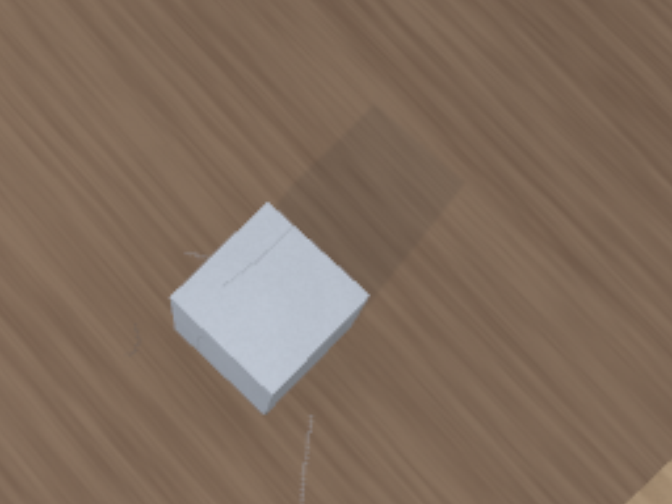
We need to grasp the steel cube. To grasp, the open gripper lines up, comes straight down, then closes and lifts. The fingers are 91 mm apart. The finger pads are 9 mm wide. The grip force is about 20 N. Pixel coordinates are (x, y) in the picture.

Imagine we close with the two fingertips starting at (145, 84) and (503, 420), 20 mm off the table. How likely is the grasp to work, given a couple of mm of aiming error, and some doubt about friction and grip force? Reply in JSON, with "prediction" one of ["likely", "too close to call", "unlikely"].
{"prediction": "too close to call"}
